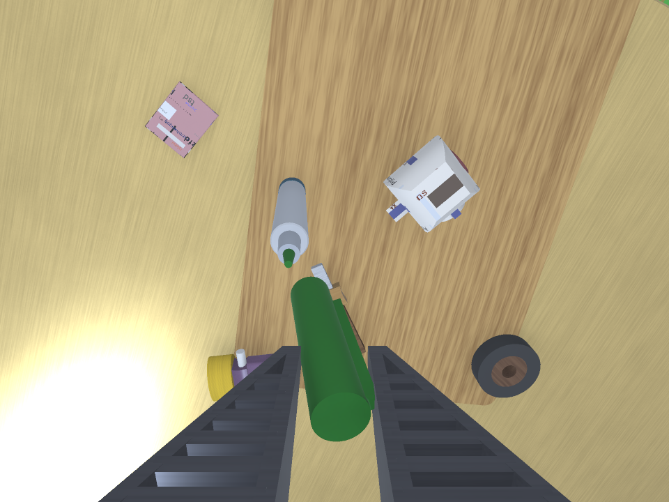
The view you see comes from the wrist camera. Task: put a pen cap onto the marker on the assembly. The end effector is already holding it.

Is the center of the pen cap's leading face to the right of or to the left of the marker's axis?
right
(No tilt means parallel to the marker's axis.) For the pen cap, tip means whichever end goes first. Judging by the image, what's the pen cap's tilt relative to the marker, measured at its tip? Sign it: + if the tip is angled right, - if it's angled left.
-5.0°
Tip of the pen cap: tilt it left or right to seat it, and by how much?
Right by 5.0°
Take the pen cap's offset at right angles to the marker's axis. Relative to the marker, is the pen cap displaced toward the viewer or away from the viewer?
Away from the viewer
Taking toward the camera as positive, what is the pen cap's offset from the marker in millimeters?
-0.9 mm
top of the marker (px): (288, 264)
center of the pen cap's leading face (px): (309, 293)
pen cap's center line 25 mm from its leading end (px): (320, 335)
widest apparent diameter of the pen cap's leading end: 39 px
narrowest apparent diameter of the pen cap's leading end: 34 px
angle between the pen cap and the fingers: 9.5 degrees
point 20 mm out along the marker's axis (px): (287, 287)
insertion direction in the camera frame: [-0.08, -0.35, 0.93]
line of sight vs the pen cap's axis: 27.4 degrees
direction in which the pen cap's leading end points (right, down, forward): [-0.16, -0.36, 0.92]
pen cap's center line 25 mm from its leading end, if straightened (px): (312, 334)
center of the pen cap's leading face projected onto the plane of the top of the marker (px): (308, 266)
